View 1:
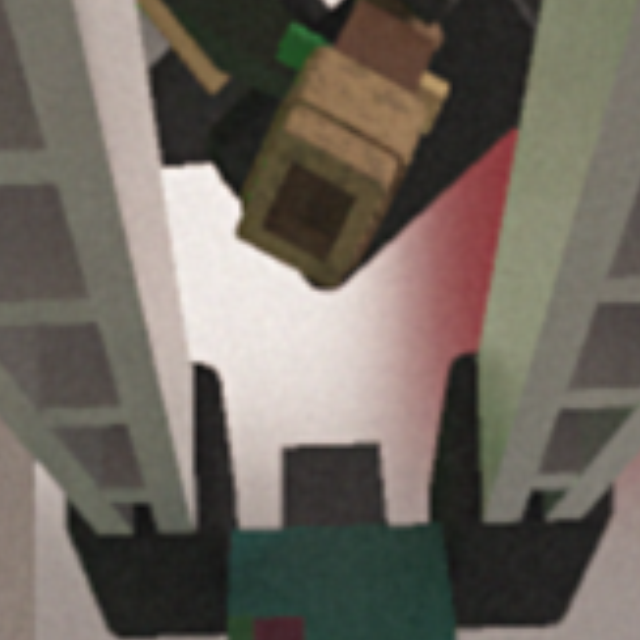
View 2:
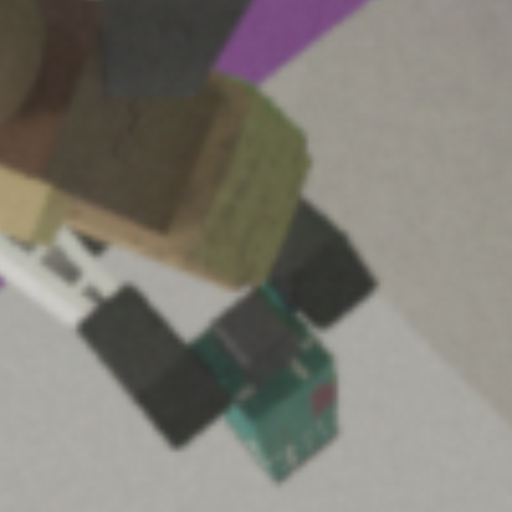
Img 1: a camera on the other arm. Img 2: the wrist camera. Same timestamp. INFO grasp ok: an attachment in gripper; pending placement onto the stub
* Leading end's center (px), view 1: (308, 212)
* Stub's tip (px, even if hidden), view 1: (330, 485)
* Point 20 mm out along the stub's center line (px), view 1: (326, 387)
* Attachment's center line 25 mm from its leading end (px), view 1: (340, 143)
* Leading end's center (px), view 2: (223, 197)
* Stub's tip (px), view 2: (252, 326)
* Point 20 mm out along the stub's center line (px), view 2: (244, 297)
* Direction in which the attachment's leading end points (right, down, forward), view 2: [0.31, -0.08, 0.95]
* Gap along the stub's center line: 67.6 mm
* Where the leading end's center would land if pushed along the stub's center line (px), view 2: (257, 318)
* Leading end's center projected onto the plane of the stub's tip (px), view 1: (317, 482)
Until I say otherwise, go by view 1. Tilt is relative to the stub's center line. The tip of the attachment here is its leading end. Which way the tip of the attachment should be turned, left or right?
It should be turned to the right.
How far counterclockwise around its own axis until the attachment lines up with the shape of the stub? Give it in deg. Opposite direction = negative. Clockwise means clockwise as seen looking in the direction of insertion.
-27.4
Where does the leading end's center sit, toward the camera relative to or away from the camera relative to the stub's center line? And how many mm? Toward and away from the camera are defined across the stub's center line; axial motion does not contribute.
Toward, 0.4 mm
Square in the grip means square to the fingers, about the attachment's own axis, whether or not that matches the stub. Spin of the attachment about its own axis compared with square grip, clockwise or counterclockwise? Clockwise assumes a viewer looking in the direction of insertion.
Clockwise
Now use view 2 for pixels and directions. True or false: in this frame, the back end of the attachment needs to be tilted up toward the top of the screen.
True
